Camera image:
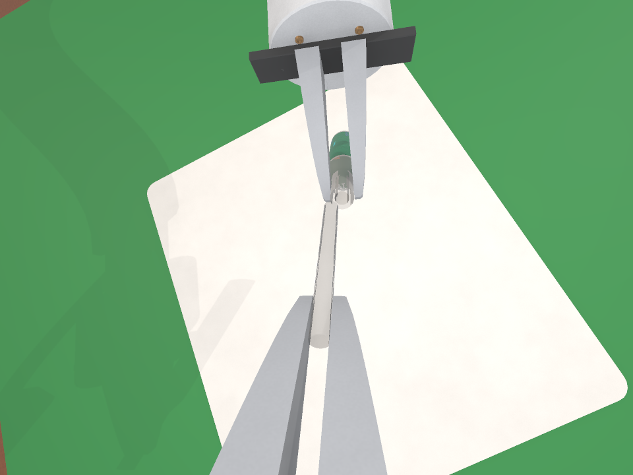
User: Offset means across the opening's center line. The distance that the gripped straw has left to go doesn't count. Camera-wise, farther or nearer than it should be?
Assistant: Nearer

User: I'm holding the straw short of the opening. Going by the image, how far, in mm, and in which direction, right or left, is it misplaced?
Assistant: 5.0 mm, left

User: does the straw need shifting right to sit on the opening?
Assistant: yes

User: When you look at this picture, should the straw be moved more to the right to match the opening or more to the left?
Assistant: right

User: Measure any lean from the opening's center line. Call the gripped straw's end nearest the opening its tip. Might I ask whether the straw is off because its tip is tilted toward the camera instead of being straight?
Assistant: Yes

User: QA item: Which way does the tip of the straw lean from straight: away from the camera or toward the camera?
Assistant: The tip leans 9° toward the camera.

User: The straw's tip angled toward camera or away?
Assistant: toward
